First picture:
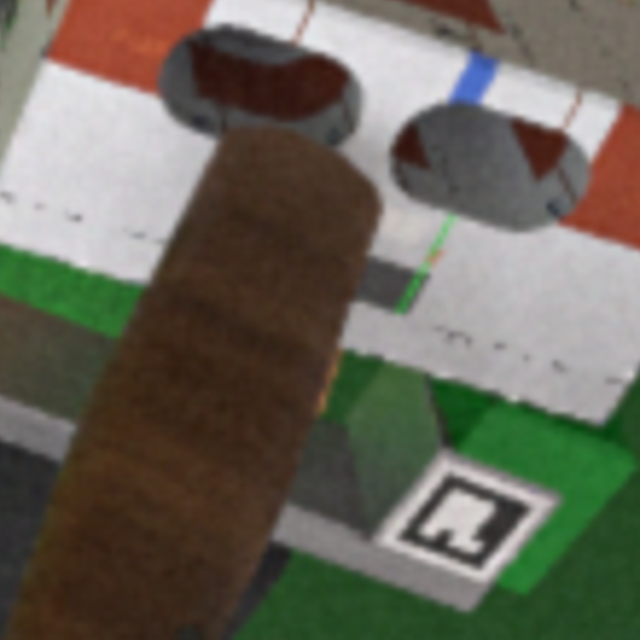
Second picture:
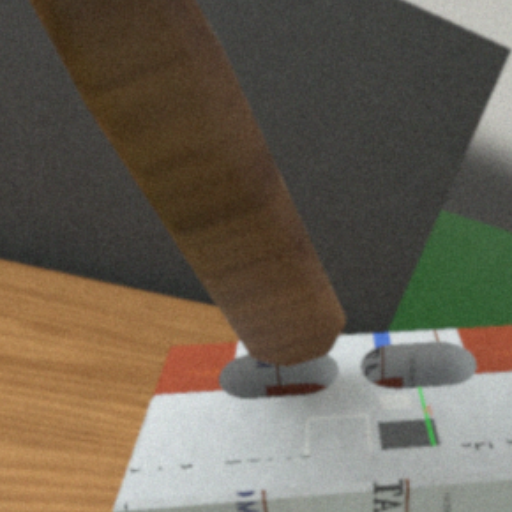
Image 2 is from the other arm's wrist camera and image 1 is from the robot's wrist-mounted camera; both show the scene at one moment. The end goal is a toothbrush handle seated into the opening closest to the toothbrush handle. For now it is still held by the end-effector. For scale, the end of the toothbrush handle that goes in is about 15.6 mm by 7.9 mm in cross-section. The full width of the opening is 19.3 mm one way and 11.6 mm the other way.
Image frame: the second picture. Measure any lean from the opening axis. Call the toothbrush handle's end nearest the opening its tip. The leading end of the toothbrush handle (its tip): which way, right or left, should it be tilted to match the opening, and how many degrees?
Left, 18°
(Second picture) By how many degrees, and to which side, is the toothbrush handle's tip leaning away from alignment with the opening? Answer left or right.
18 degrees, right
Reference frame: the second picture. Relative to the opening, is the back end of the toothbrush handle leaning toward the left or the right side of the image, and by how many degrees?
Toward the left side, 18 degrees
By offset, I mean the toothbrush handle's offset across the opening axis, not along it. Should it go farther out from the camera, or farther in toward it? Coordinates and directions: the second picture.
Farther out from the camera, 3 mm.
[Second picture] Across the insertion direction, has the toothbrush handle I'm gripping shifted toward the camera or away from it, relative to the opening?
It has shifted toward the camera.
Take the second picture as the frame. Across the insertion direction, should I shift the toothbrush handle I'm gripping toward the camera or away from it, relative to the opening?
I should shift it away from the camera.
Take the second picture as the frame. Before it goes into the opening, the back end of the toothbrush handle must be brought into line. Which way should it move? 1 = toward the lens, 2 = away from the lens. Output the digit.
2
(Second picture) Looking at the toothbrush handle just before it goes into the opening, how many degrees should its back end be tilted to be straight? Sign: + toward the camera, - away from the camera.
-6°
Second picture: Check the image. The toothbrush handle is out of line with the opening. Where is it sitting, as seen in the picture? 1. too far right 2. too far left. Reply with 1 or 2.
1
